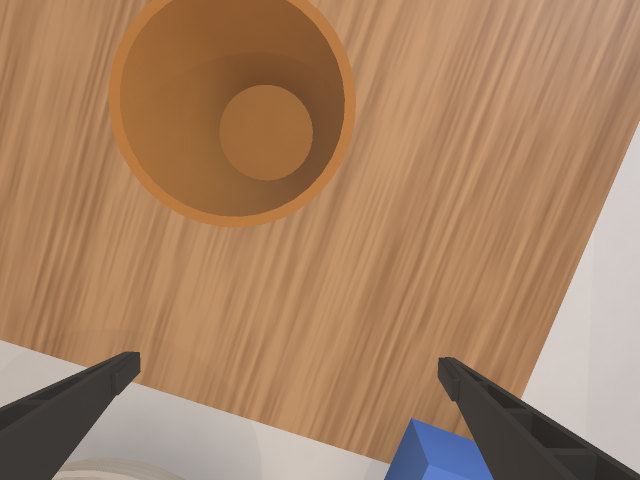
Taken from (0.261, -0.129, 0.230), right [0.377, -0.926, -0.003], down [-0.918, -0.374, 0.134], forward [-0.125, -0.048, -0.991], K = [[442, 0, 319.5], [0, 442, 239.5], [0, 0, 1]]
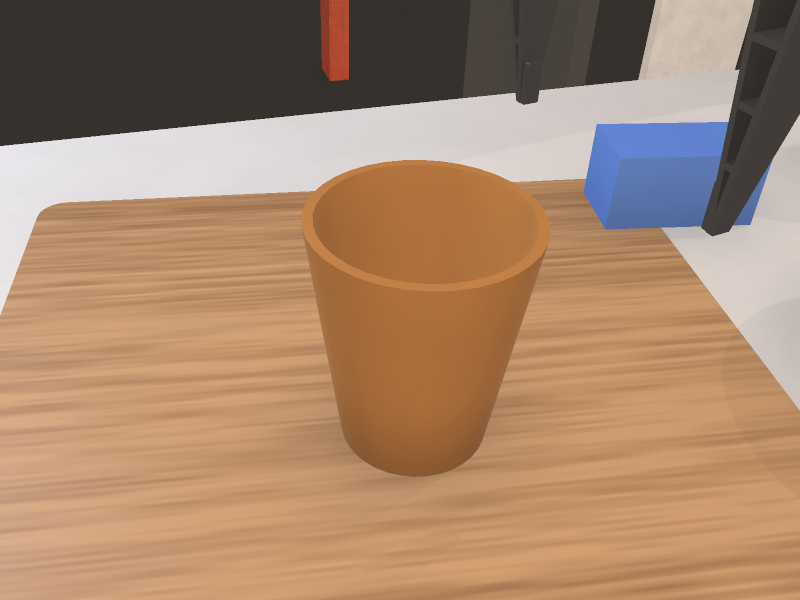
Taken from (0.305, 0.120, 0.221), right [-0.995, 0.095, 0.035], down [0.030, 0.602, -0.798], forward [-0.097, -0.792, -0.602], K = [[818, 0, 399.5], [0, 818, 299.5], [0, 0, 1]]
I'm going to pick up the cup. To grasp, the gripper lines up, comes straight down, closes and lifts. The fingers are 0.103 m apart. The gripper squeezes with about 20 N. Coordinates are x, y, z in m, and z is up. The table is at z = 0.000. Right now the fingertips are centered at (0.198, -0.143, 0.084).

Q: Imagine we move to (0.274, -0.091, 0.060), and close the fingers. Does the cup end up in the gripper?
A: Yes

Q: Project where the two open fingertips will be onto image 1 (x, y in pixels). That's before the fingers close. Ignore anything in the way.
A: (100, 106) and (376, 110)

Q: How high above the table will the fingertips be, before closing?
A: 0.060 m

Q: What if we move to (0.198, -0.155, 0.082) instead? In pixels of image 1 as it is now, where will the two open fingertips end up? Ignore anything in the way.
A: (176, 372) and (468, 378)

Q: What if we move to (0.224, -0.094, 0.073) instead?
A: (45, 237) and (333, 242)
